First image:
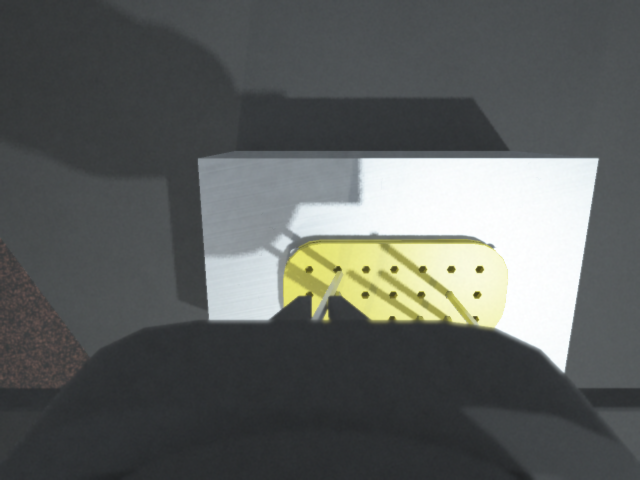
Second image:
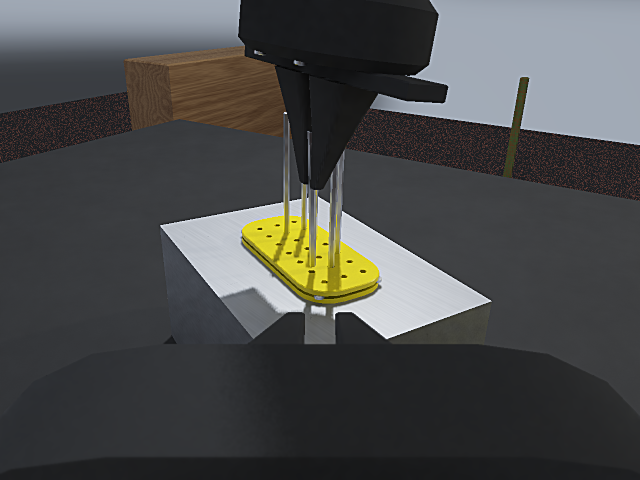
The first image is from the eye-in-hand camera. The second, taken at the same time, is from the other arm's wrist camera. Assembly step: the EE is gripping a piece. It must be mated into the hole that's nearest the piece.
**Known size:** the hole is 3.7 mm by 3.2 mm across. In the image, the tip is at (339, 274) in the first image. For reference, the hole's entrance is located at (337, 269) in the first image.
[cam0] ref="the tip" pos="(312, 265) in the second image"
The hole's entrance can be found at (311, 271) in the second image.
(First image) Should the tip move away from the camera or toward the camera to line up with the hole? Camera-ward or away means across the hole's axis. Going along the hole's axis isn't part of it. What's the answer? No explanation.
Toward
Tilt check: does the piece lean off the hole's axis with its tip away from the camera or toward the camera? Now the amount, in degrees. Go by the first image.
Away, 8°
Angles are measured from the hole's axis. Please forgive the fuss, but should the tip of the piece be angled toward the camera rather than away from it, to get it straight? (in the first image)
Yes
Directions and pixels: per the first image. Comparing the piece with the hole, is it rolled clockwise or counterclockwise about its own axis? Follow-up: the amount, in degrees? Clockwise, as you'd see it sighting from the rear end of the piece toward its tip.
Unclear from this view: probably between 10° clockwise and 22° counterclockwise. A closer look or another angle would help.
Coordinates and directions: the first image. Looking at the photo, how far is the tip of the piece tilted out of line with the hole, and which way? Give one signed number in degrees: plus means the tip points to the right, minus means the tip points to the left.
8°
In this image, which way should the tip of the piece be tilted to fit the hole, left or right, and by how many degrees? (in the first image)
Left, 8 degrees
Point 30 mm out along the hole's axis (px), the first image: (341, 296)
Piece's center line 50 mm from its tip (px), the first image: (322, 308)
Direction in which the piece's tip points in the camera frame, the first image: [0.15, -0.13, 0.98]
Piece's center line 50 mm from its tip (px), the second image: (311, 177)
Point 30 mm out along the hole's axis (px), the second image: (312, 215)
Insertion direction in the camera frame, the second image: [-0.02, 0.91, 0.42]
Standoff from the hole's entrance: 2.6 mm
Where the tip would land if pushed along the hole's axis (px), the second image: (312, 270)
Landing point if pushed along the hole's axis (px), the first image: (339, 272)
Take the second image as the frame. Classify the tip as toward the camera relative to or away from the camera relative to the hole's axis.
Away
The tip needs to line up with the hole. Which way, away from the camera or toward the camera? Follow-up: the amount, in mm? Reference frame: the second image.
Toward, 1.3 mm
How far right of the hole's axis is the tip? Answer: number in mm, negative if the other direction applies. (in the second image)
0.5
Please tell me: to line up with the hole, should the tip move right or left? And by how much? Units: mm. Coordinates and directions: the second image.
Left, 0.5 mm
